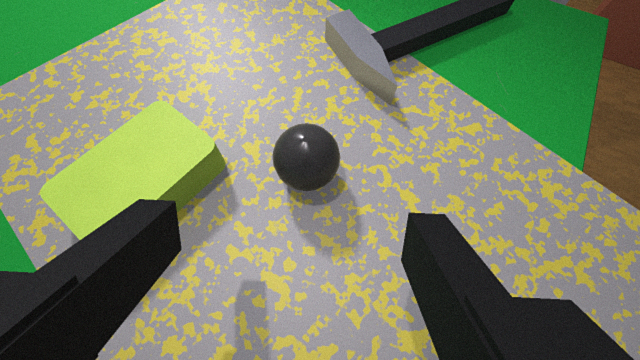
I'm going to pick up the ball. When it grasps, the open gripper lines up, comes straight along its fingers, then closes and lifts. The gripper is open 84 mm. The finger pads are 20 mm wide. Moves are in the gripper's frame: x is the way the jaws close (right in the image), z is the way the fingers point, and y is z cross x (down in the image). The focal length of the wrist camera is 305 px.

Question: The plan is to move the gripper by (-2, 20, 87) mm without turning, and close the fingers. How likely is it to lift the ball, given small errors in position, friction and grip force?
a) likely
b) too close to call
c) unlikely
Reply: b

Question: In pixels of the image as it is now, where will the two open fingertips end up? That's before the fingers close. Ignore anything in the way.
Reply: (239, 187) and (365, 193)
